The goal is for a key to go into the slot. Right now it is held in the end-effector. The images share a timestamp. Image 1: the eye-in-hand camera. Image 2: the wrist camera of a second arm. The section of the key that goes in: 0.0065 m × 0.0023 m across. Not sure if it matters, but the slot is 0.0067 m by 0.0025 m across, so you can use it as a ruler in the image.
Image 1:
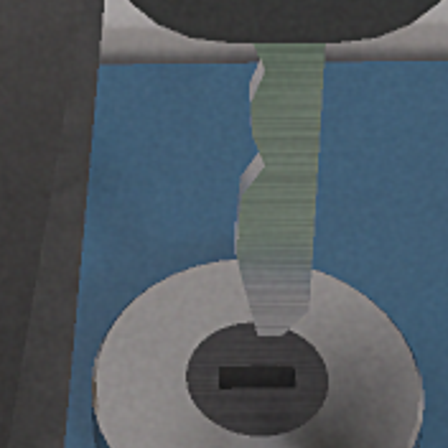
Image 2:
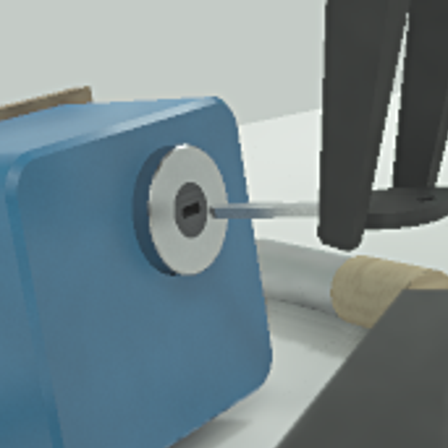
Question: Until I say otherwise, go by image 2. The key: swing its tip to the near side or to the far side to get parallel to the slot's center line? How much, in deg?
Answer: 0.0°
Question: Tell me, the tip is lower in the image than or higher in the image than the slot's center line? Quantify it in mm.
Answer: 0.2 mm lower
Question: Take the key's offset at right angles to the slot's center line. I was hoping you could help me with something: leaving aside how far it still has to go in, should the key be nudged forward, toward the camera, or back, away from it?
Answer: back
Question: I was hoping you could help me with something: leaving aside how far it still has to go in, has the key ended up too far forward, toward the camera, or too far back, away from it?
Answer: forward
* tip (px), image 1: (268, 325)
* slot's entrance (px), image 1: (257, 377)
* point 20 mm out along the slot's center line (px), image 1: (264, 205)
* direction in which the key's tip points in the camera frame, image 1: [0.00, 0.87, 0.49]
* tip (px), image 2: (212, 210)
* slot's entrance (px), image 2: (190, 210)
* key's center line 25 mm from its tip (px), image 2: (310, 209)
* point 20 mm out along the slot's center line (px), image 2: (267, 208)
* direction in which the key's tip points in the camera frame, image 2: [-0.91, 0.01, 0.41]
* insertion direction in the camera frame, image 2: [-0.91, 0.01, 0.41]
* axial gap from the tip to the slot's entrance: 6.3 mm
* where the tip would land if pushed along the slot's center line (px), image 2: (188, 211)
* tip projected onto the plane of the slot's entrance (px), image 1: (266, 376)
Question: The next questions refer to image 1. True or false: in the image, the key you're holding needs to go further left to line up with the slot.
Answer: True
